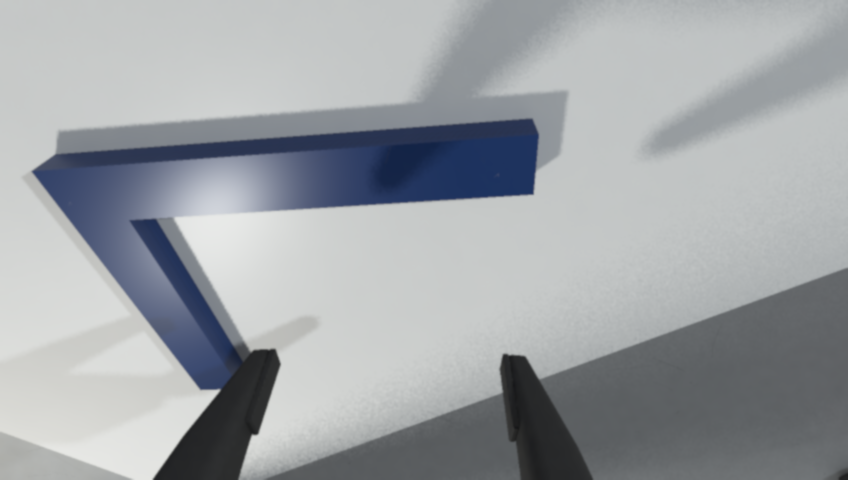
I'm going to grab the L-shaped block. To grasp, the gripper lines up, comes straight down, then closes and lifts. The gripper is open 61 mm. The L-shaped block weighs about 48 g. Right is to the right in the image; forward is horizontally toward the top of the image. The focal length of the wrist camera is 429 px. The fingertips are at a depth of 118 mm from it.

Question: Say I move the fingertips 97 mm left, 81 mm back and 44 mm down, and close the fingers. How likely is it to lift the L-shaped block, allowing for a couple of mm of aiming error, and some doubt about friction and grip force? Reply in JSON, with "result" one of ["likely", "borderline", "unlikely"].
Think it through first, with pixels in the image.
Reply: Open fingertips: (140, 374) and (267, 377)
Their height above the table: 7 mm
Way in: clear.
The fingers overlap it by 4 mm from their tips.
Width at the pads: 19 mm
Once gripped, the pads press on it head-on.
Weight: about 48 g
Center of mass: (236, 238), 90 mm horizontally from the middle of where it's gripped
The pads can hold that.
Answer: {"result": "likely"}
